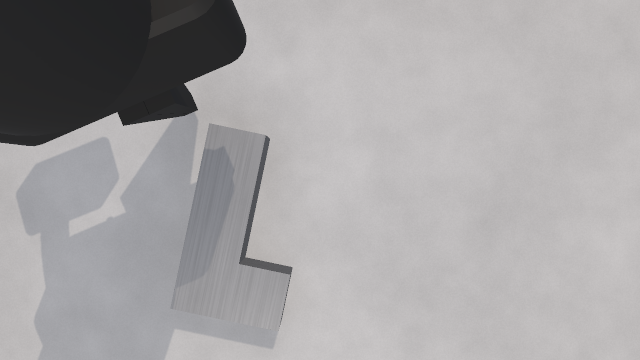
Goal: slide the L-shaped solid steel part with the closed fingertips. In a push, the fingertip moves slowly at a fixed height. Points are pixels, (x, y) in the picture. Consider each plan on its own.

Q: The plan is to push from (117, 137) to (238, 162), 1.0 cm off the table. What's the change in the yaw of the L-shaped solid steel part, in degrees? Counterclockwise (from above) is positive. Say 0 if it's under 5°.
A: -21

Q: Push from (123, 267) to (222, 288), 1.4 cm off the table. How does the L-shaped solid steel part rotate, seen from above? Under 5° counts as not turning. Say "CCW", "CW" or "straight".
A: CCW

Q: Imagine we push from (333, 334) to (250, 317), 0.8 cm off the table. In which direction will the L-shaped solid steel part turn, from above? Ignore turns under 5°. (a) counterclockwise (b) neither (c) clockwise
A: c

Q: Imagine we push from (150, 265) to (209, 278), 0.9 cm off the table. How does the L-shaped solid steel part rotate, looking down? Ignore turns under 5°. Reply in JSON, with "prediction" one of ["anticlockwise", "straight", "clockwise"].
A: {"prediction": "anticlockwise"}

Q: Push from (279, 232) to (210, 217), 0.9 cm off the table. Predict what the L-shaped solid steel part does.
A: It slides, and turns counterclockwise by about 30° (seen from above).

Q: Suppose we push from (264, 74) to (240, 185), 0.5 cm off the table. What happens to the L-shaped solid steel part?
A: It slides along with almost no turn.
